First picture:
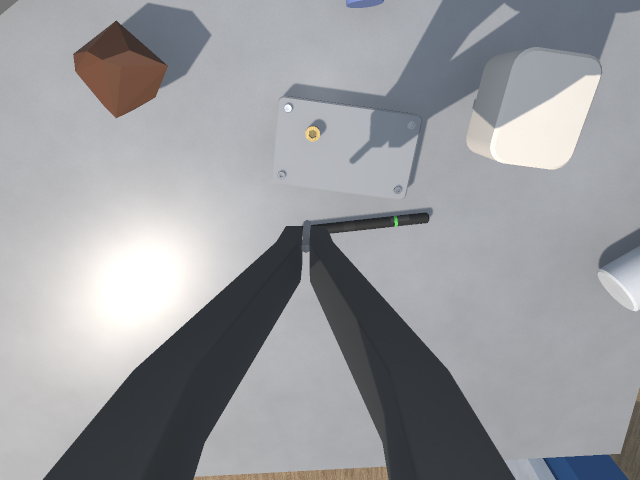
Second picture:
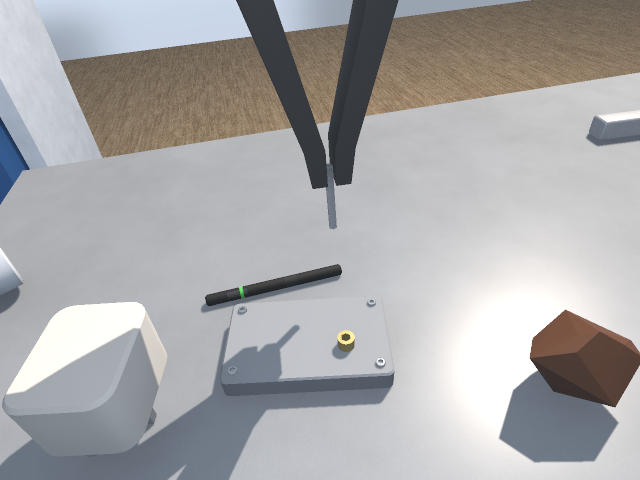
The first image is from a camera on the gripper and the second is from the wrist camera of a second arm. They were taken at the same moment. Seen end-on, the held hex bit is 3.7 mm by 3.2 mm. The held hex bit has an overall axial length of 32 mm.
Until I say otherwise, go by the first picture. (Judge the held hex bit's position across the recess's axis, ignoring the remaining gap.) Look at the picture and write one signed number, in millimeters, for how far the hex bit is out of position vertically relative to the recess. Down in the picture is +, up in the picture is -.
+36 mm
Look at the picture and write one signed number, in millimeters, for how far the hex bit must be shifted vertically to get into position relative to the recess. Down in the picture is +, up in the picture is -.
-36 mm
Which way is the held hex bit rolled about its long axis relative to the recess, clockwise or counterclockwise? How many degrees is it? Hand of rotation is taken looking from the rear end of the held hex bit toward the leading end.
Can't tell exactly from this view: probably between 14 degrees clockwise and 17 degrees counterclockwise. I'd look again from closer, or from another side.
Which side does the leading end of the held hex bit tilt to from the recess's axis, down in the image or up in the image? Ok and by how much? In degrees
down, 1 degree
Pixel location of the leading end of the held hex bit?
(307, 223)
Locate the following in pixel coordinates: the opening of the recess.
(312, 134)
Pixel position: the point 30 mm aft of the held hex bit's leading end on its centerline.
(306, 247)
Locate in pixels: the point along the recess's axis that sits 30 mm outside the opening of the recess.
(311, 141)
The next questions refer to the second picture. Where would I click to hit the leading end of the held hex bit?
(333, 227)
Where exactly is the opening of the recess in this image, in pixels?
(345, 337)
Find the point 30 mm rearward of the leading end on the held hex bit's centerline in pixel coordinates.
(328, 169)
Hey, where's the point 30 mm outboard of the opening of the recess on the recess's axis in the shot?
(343, 288)
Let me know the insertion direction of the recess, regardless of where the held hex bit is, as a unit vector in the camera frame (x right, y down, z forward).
[0.07, 0.77, 0.63]
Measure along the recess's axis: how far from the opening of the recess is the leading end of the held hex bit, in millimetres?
33 mm
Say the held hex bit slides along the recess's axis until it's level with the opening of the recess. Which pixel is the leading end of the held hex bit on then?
(336, 279)
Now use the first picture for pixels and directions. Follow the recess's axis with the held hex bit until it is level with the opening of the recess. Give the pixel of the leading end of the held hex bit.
(309, 203)
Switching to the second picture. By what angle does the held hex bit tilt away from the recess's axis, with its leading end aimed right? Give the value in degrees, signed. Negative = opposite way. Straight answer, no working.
1
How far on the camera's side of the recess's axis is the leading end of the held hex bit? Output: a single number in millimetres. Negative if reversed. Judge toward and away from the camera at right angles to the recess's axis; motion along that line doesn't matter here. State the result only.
-36
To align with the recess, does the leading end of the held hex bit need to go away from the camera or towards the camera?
towards
